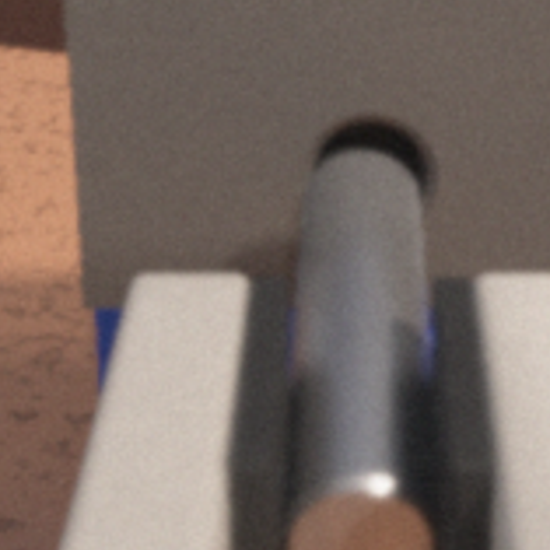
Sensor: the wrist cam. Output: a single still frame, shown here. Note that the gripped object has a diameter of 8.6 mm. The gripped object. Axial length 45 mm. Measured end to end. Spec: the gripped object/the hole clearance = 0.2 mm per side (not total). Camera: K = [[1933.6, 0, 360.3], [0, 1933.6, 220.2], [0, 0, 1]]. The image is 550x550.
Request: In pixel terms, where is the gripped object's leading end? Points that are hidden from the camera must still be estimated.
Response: [361, 202]

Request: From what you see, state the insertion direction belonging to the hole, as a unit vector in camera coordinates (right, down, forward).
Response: [0.00, -0.38, 0.93]

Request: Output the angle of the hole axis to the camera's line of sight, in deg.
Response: 21

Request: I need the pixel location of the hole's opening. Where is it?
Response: [369, 179]

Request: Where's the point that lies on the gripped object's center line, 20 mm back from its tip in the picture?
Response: [360, 327]

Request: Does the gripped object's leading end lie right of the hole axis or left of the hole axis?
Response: left

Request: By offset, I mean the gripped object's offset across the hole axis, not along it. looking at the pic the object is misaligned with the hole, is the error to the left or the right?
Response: to the left

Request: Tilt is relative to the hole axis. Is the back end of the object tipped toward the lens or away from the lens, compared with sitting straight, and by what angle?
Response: Away from the lens, 2°

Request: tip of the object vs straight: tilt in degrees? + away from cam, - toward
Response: -2°

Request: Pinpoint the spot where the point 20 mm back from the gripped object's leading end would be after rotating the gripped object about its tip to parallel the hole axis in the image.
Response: [361, 316]

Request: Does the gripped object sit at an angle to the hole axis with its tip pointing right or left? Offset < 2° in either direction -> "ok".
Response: ok

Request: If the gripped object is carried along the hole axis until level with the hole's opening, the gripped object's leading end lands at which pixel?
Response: [361, 174]

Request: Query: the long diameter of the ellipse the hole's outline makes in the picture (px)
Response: 116

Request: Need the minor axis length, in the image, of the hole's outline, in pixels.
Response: 107
